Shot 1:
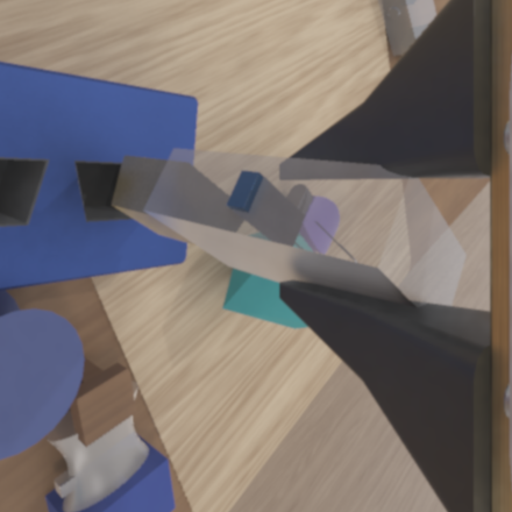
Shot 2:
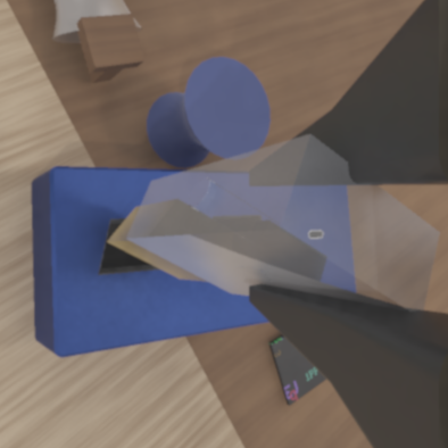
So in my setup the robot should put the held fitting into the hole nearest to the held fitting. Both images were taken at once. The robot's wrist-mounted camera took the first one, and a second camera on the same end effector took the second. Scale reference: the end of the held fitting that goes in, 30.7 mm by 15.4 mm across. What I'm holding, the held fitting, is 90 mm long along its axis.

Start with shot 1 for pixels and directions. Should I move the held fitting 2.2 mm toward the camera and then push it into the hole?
No. Roll the held fitting 28° counterclockwise, as seen from its rear end. Then make that move, and push it straight in.
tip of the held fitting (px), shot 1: (144, 199)
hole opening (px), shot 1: (120, 191)
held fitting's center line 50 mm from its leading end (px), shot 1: (264, 224)
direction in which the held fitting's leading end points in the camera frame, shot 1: [-0.69, -0.11, 0.72]
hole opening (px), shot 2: (143, 244)
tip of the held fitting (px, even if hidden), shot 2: (151, 240)
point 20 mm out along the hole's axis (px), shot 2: (168, 243)
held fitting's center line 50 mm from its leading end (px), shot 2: (236, 237)
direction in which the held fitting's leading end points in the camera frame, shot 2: [-0.48, 0.11, 0.87]
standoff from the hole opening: 10.9 mm
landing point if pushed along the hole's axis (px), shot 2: (138, 241)
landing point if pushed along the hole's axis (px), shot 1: (125, 194)

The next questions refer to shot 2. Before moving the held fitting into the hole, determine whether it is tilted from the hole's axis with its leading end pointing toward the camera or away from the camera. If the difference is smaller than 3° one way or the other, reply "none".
none
